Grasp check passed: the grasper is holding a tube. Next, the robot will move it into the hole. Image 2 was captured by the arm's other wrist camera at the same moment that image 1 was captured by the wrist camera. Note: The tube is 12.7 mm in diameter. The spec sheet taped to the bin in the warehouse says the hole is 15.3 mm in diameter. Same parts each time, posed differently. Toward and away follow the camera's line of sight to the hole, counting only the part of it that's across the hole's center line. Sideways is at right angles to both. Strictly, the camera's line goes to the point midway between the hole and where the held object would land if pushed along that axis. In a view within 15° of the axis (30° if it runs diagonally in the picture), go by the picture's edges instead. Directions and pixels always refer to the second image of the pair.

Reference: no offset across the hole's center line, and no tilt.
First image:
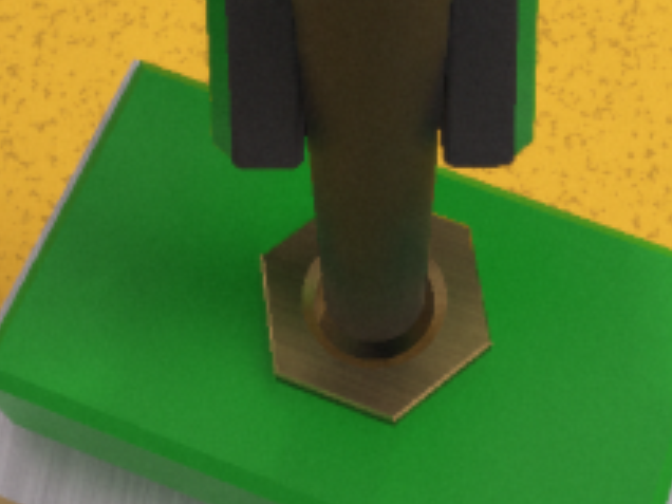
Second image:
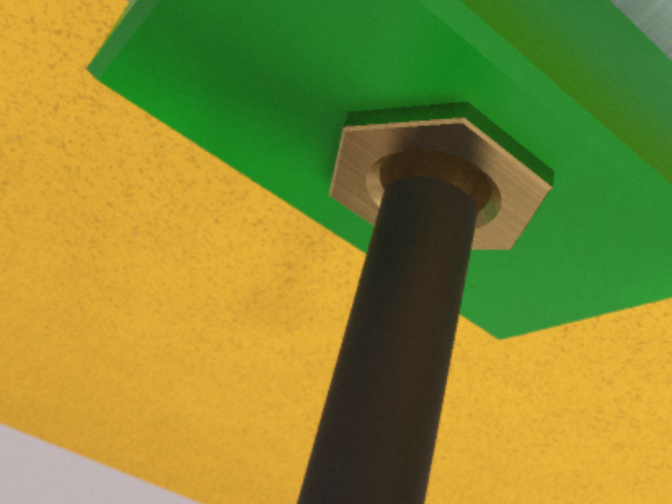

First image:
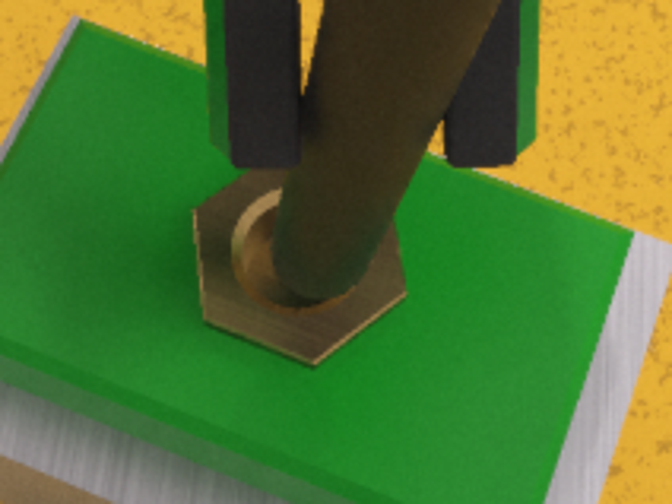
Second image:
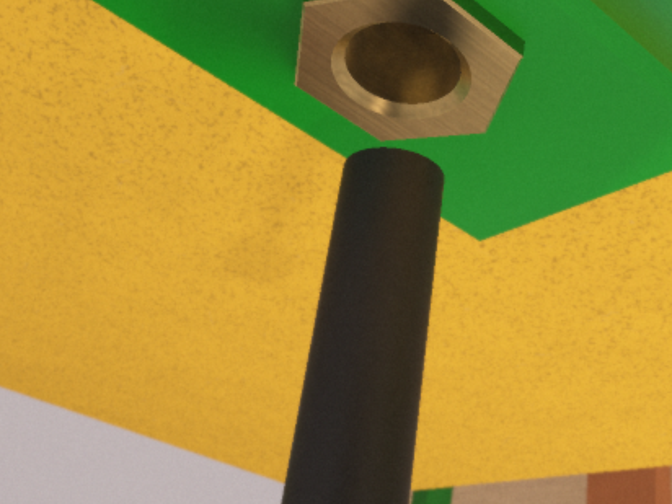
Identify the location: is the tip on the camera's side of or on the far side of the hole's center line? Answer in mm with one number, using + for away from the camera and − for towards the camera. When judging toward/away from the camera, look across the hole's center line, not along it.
+4
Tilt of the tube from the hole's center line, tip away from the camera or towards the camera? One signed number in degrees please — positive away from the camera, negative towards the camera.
-4
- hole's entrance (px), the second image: (400,74)
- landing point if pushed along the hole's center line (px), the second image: (409,98)
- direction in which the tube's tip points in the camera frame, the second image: [0.16, -0.87, 0.47]

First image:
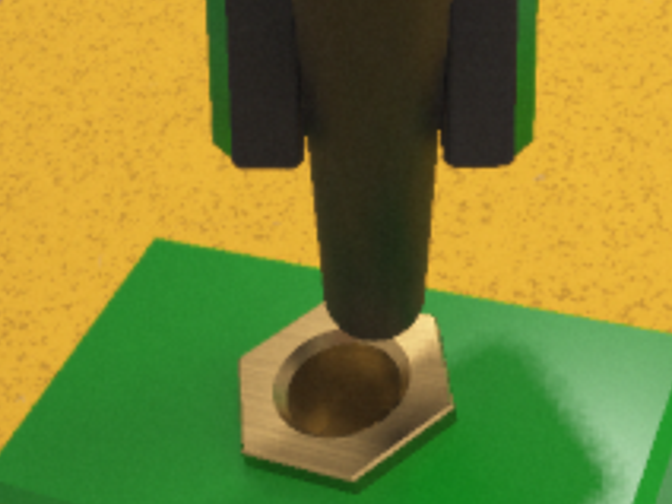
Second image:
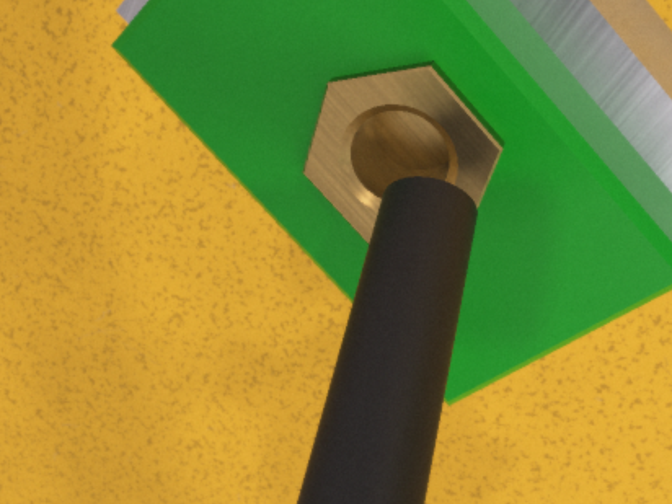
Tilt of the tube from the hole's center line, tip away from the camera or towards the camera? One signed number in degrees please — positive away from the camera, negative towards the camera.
-25
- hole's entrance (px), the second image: (396,162)
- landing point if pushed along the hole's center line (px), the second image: (445,169)
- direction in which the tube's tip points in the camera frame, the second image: [0.25, -0.78, 0.57]
